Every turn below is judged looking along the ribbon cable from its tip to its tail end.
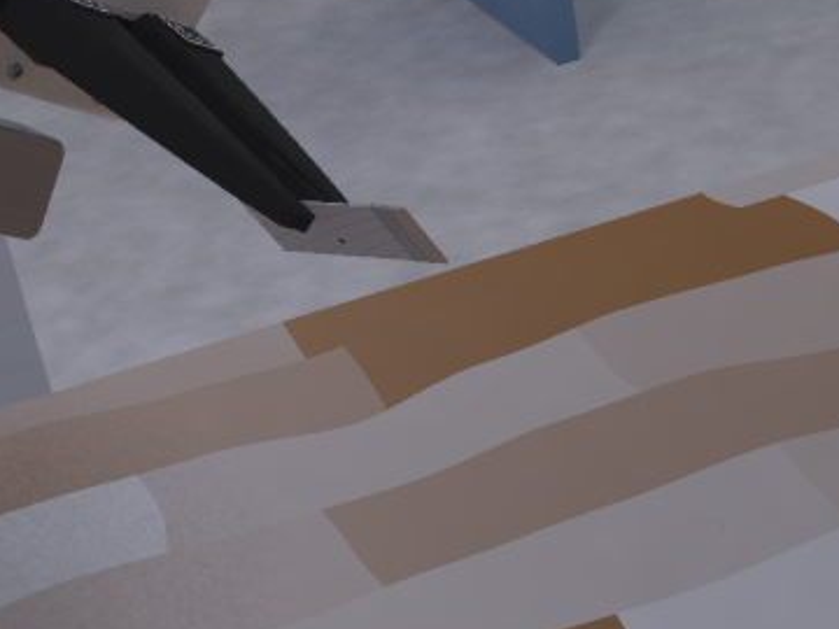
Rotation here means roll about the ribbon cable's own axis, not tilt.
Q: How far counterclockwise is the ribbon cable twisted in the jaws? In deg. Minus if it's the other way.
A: -25.2

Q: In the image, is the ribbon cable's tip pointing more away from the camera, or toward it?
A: toward
